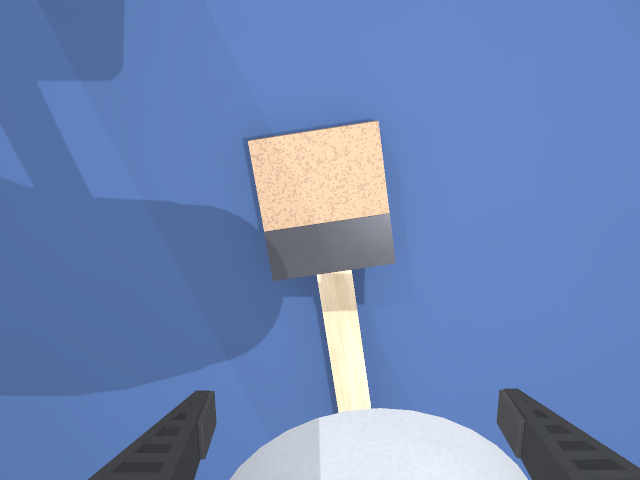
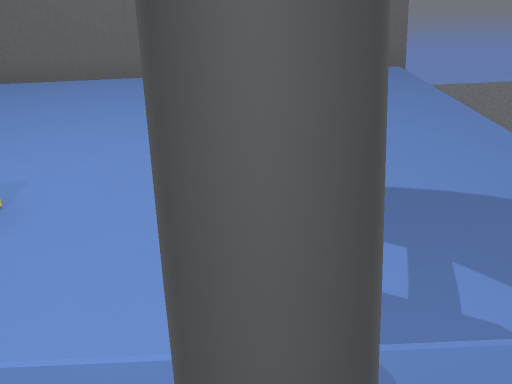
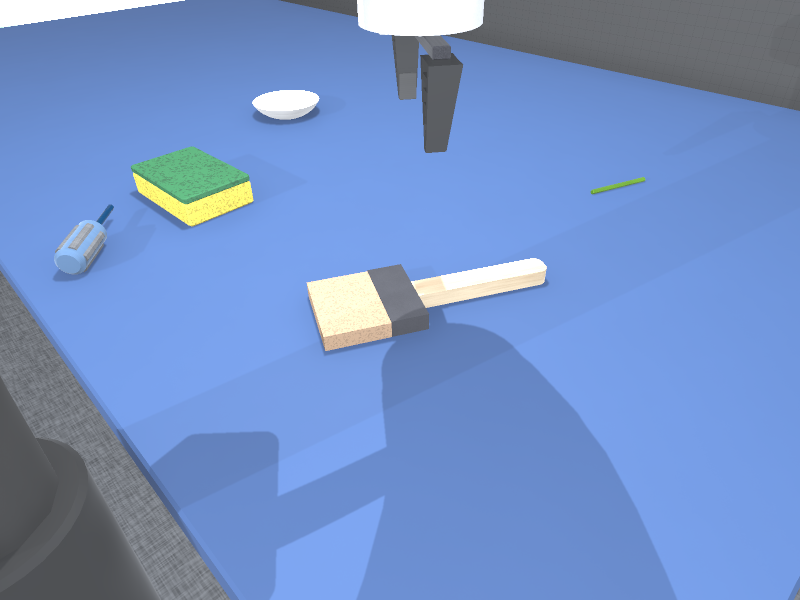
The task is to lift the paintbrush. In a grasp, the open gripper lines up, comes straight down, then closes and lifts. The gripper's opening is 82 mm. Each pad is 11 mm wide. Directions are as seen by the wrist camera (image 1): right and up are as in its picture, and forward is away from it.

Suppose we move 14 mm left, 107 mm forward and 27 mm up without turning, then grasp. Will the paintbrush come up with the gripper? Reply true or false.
false

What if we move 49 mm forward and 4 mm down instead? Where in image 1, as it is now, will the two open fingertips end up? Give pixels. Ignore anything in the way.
[241, 377] and [454, 375]

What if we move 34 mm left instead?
[99, 407] and [380, 405]

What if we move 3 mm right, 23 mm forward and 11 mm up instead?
[239, 352] and [483, 351]

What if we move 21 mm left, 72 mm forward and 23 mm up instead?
[201, 300] and [391, 299]

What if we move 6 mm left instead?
[194, 407] and [476, 405]

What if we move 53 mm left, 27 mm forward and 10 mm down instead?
[76, 411] and [316, 410]

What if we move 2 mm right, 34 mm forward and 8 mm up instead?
[240, 353] and [469, 351]

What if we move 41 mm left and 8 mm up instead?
[75, 378] and [357, 376]
